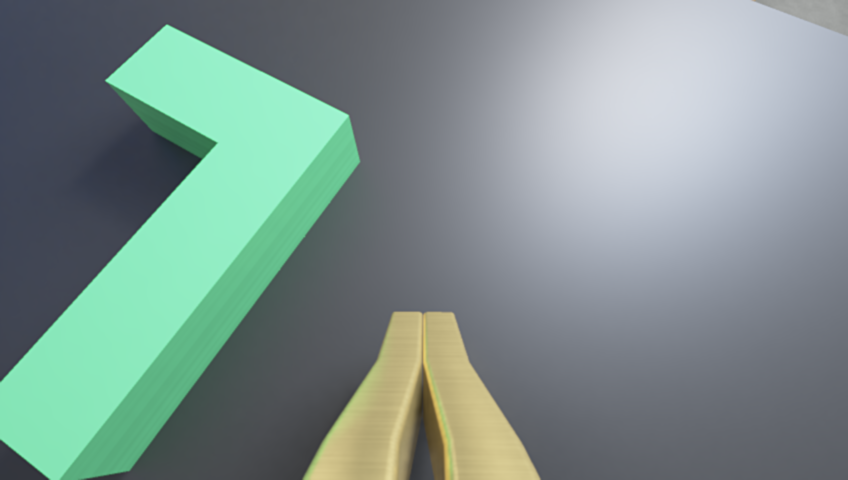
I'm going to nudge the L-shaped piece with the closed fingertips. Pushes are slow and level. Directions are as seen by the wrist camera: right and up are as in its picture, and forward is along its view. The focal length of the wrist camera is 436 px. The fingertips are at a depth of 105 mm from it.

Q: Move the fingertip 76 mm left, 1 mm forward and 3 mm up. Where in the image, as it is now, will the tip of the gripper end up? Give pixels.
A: [108, 329]

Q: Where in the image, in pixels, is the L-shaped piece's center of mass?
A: [208, 211]

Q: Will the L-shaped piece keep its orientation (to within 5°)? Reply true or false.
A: false
